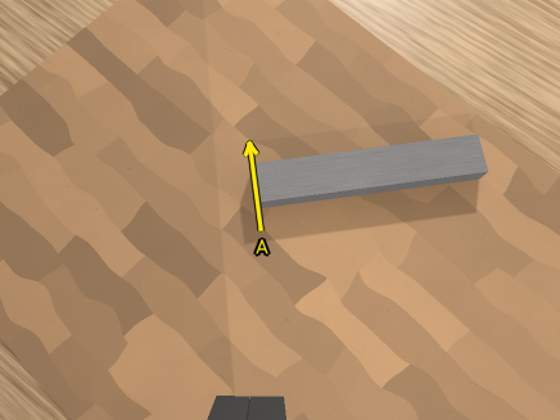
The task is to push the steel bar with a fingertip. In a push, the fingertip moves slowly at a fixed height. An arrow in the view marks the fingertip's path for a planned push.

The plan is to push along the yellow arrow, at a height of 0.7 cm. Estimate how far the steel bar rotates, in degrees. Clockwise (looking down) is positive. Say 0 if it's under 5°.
27
